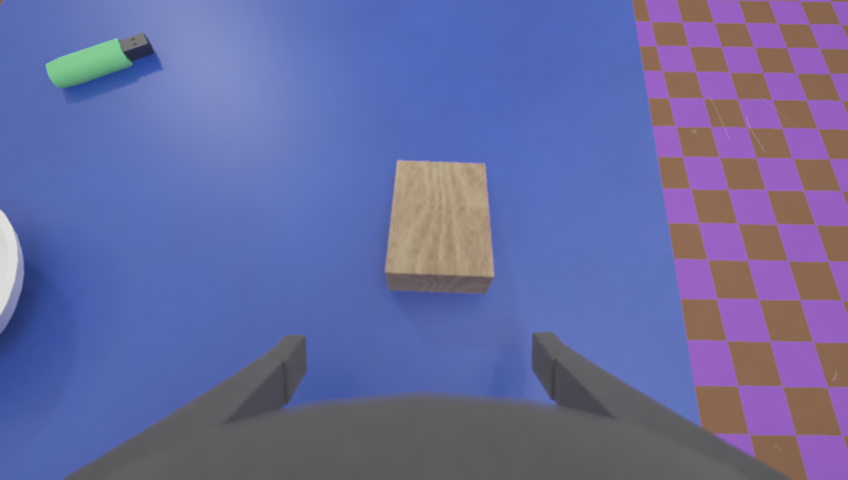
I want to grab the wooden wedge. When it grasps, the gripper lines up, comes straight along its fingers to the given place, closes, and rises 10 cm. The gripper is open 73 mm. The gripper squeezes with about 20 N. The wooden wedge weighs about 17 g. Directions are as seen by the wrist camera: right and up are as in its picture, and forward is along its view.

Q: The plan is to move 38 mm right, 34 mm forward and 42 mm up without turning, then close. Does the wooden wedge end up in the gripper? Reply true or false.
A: false
